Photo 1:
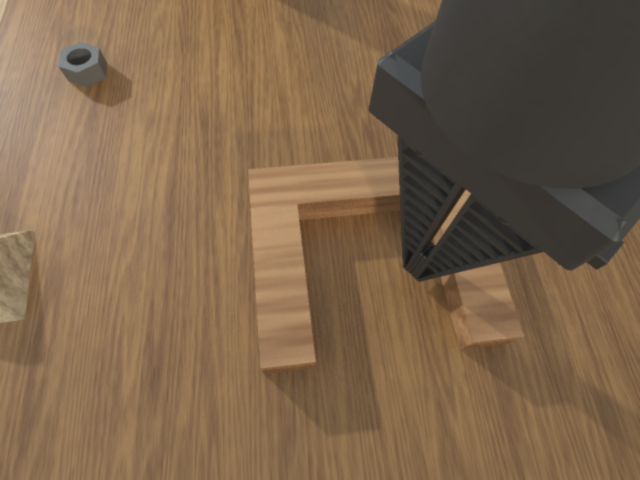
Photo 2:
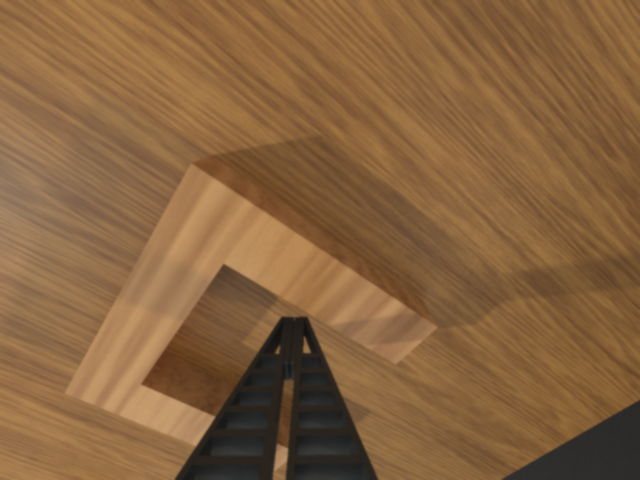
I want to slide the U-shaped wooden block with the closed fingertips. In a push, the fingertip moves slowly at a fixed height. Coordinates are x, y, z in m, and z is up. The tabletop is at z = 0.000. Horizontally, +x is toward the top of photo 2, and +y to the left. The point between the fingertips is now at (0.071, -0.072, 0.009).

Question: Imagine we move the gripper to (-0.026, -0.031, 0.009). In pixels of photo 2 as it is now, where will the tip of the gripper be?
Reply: (231, 455)

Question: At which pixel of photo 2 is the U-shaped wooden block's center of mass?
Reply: (225, 334)

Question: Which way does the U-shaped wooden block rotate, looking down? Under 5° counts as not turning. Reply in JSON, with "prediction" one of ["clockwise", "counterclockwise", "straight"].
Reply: {"prediction": "clockwise"}
